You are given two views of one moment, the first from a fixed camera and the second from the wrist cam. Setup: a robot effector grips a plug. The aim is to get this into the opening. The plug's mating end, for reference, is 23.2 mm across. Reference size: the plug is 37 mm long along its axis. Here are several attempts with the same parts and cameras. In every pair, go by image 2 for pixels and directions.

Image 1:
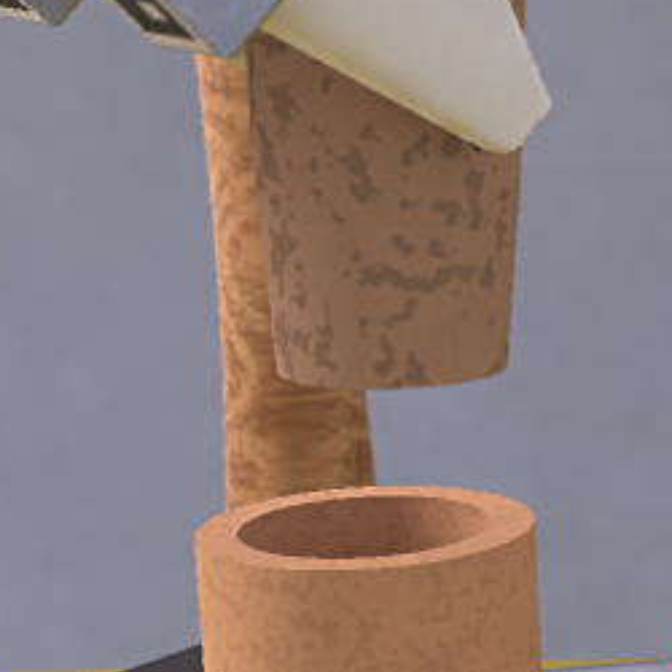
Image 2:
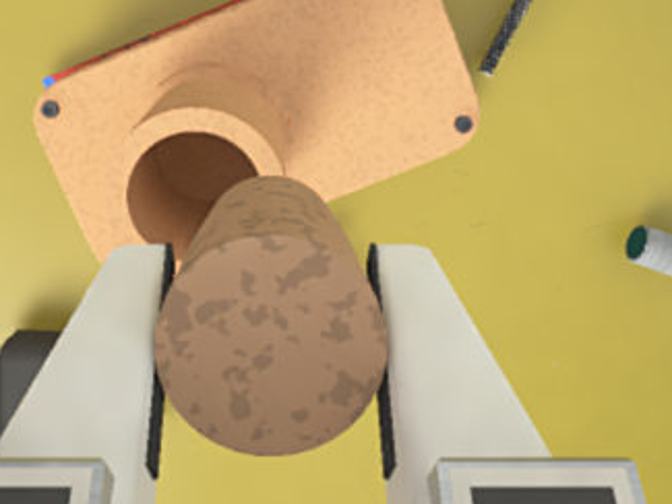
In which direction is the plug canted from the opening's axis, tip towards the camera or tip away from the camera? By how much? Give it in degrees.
away, 2.0 deg
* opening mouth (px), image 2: (195, 197)

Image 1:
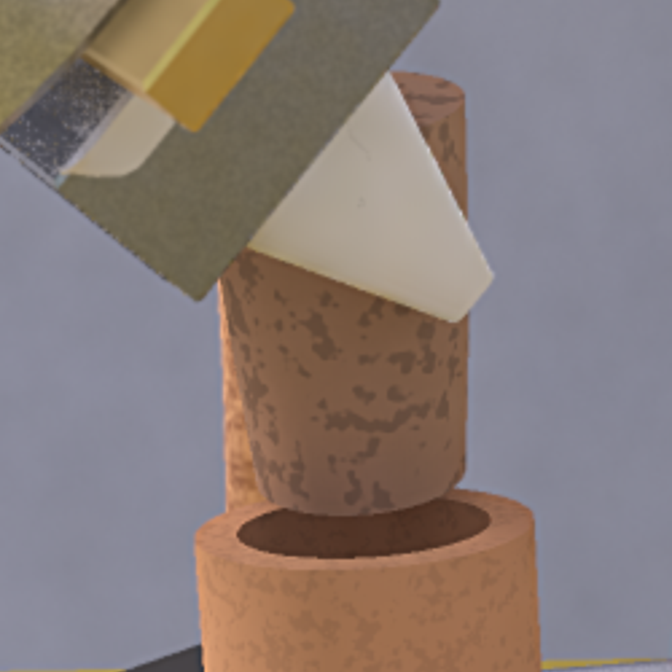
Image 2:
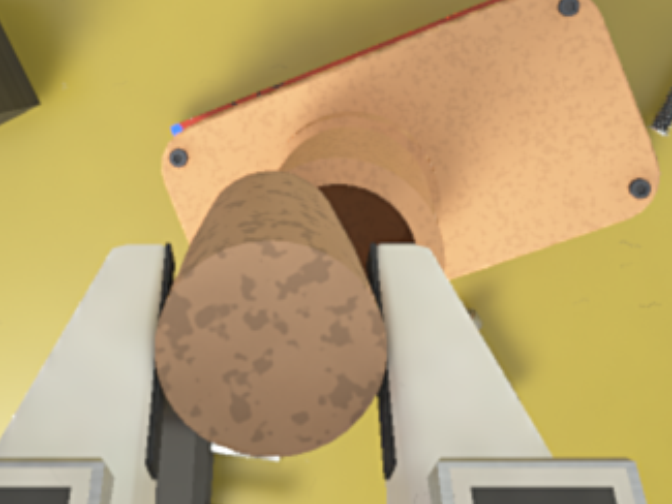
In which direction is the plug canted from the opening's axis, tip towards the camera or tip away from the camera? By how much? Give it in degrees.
towards, 1.5 deg
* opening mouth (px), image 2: (339, 260)

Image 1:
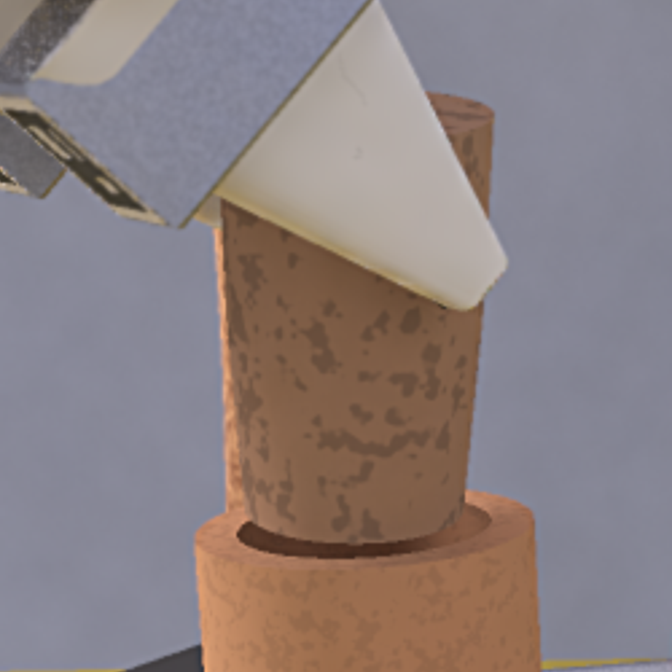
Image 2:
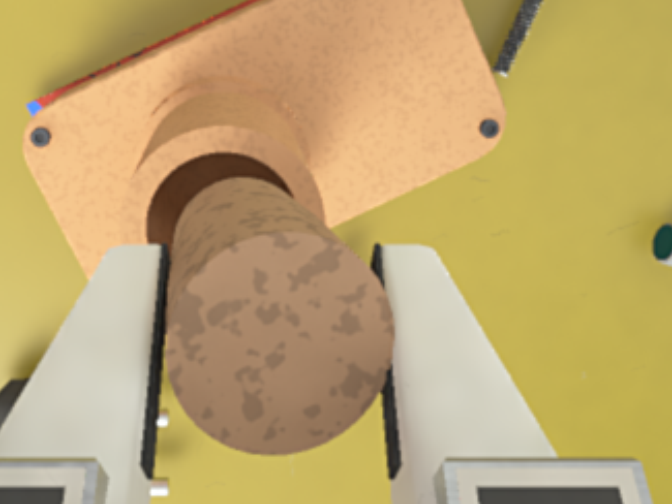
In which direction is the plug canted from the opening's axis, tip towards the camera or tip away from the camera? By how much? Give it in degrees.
away, 1.6 deg
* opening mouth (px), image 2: (223, 227)

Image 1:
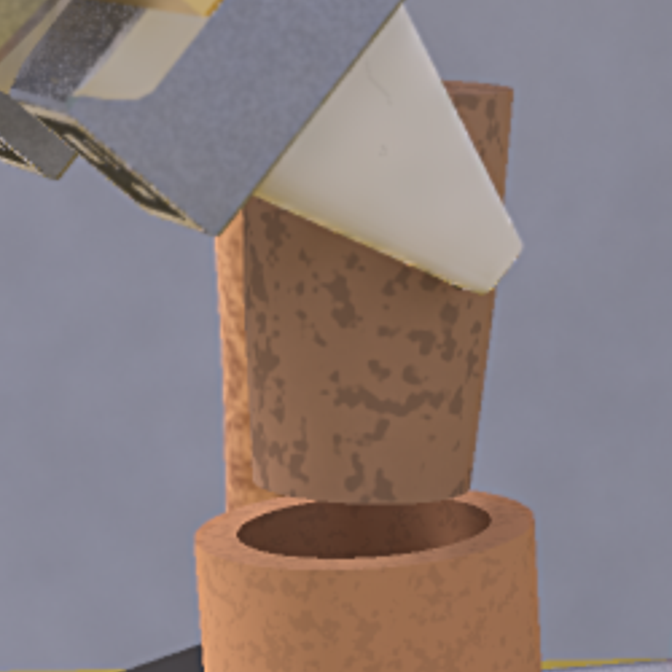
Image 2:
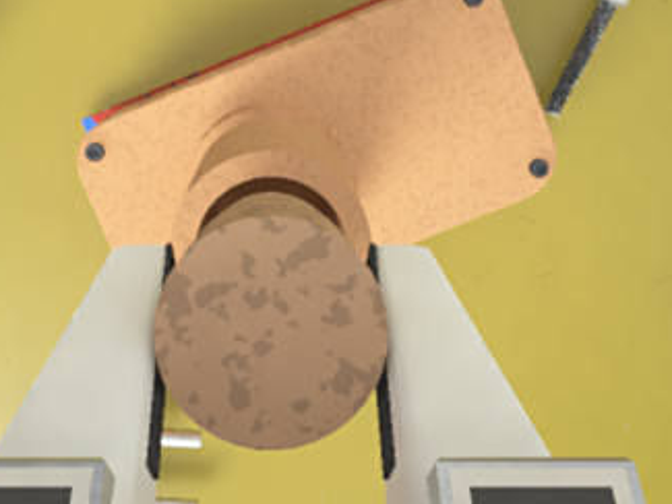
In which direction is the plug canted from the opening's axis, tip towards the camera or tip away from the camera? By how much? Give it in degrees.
away, 6.1 deg
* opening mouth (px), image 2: (270, 250)
